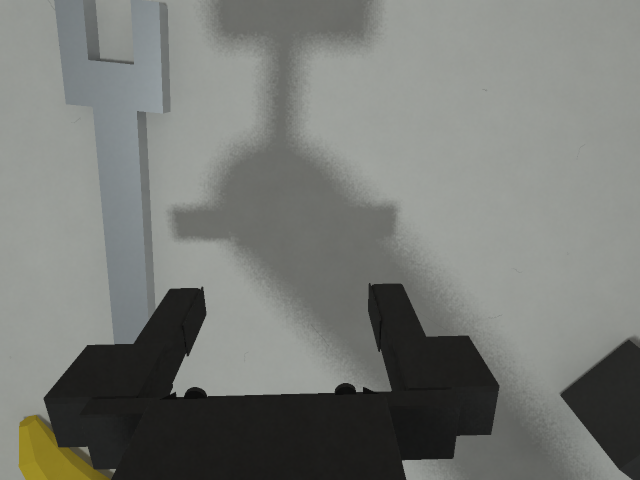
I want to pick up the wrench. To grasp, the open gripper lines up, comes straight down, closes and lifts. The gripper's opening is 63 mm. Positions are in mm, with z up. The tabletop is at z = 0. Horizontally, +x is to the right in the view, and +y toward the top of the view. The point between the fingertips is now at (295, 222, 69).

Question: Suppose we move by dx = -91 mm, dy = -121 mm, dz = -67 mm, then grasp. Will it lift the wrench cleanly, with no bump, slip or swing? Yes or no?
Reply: No
